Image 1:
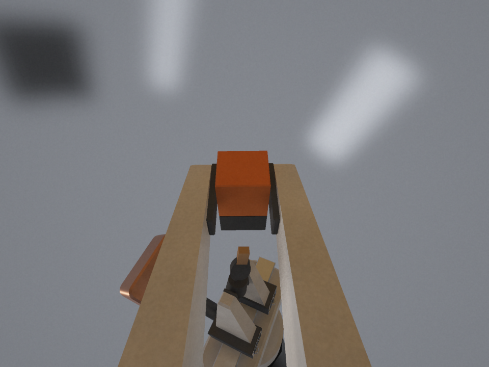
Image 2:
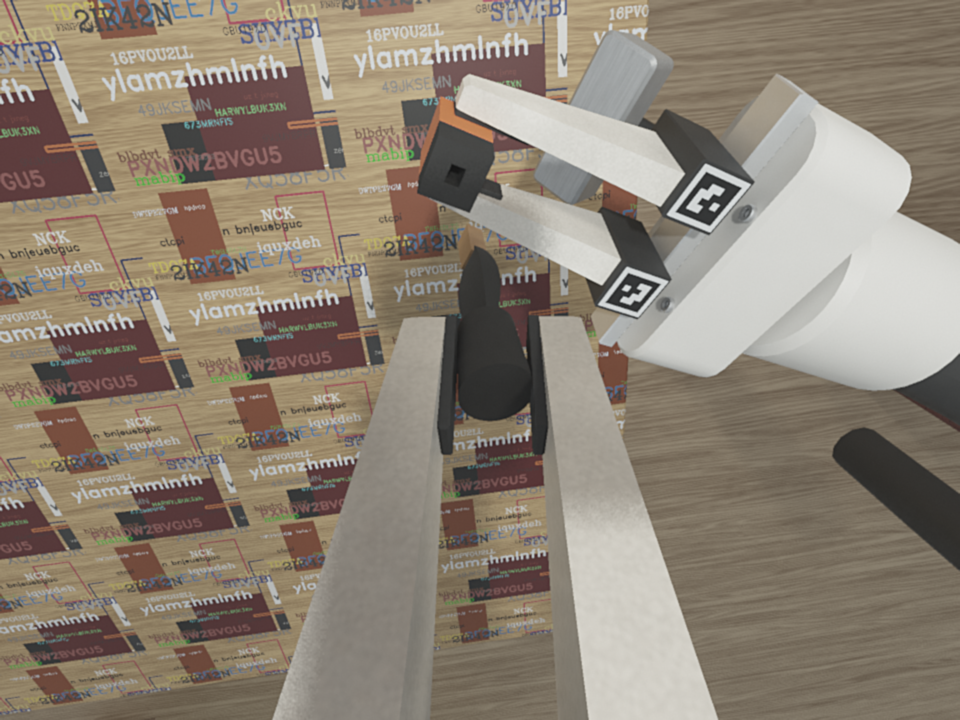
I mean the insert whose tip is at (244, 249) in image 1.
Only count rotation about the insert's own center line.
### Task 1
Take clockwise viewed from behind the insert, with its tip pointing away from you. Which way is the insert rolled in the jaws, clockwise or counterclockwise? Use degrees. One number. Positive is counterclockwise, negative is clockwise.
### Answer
-27
